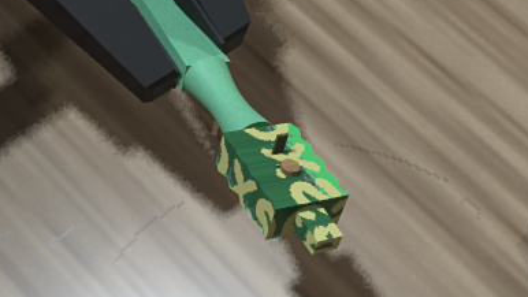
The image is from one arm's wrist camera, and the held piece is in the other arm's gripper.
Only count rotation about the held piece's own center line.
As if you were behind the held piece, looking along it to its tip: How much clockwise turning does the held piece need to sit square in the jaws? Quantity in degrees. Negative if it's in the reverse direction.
27.8

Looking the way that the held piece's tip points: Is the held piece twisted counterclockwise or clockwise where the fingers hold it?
counterclockwise
